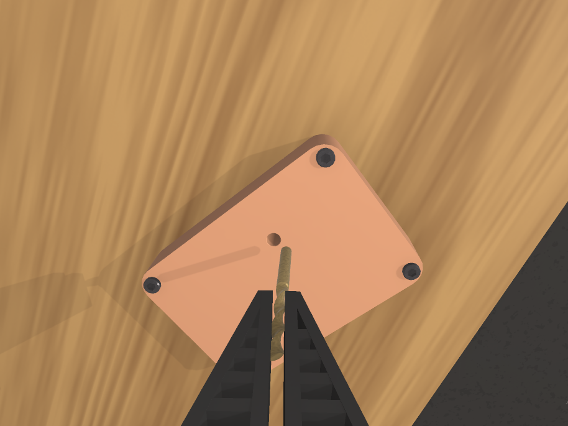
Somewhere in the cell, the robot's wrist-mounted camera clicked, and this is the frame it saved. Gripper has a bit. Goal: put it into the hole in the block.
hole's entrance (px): (273, 239)
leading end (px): (286, 250)
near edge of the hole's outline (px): (274, 233)
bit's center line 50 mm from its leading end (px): (277, 337)
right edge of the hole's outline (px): (280, 240)
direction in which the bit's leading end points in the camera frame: [0.04, -0.37, 0.93]
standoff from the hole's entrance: 8.5 mm
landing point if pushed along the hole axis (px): (287, 240)
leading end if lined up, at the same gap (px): (272, 249)

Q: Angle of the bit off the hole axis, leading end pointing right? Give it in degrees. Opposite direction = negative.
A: 0
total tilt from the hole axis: 0°
